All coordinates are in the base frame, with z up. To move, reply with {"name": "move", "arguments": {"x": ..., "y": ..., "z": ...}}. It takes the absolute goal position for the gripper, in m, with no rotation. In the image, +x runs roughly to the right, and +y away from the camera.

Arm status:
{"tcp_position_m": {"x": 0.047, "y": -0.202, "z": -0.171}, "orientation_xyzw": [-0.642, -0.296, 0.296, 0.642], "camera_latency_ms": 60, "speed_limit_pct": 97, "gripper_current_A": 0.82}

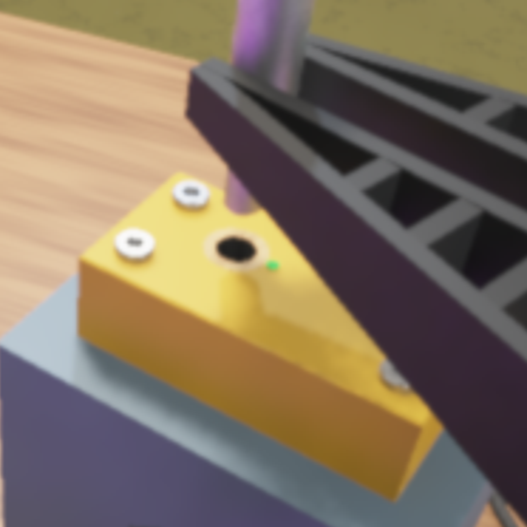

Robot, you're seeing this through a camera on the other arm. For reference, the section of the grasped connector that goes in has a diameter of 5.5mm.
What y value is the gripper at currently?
-0.202
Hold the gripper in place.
{"name": "move", "arguments": {"x": 0.047, "y": -0.202, "z": -0.171}}
